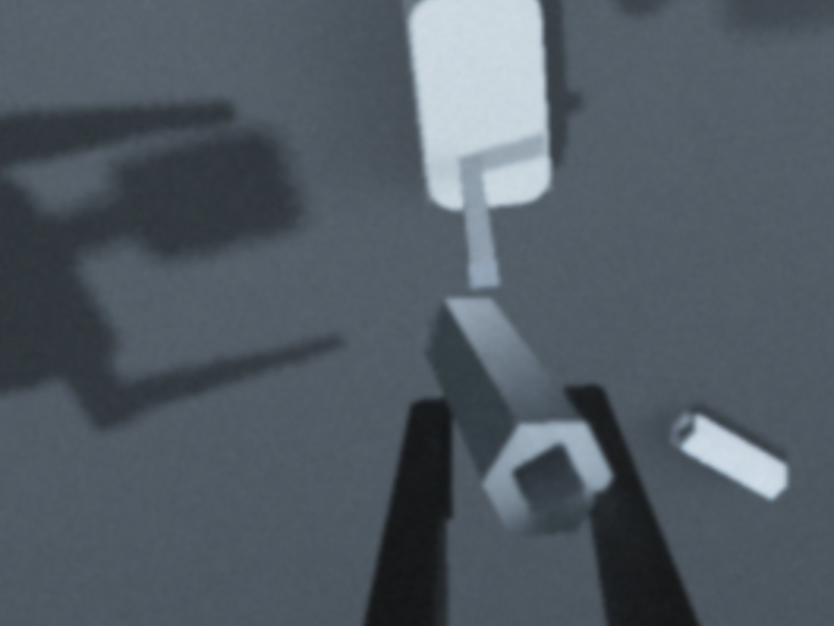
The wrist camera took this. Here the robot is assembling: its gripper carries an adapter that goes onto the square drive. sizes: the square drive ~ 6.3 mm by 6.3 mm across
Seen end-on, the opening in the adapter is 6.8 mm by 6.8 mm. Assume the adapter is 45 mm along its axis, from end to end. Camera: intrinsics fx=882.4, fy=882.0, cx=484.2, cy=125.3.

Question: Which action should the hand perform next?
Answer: Swing the adapter's tail end 11 degrees left and 16 degrees farther from the camera, pivoting on its leading end. Twist it 19 degrees clockwise, as seen from its tail end. Shift the adapter 4.9 mm right and 24.1 mm farther from the camera. Then slide it straight on.
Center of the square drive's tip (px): (483, 274)
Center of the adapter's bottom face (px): (464, 337)
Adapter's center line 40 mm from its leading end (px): (535, 457)
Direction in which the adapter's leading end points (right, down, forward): [-0.23, -0.12, 0.97]
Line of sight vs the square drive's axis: 33 degrees
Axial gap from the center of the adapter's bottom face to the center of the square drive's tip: 53.6 mm
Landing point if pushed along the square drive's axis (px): (451, 182)
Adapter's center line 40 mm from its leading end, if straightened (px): (481, 547)
